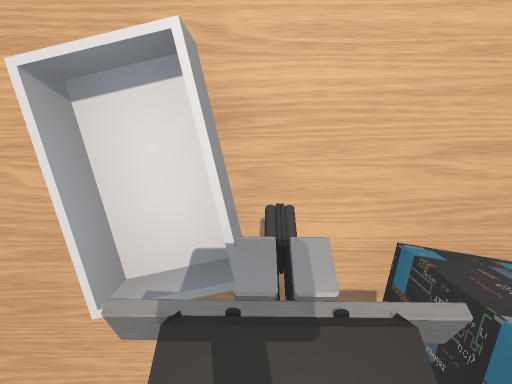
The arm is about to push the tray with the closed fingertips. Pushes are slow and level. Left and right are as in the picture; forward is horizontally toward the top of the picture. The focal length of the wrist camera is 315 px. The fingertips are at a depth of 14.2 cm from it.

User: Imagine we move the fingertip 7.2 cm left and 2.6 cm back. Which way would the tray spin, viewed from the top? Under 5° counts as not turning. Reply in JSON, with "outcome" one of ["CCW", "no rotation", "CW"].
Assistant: {"outcome": "CW"}

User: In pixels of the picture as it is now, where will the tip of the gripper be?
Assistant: [123, 272]

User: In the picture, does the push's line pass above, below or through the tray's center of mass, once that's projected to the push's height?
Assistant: Below it
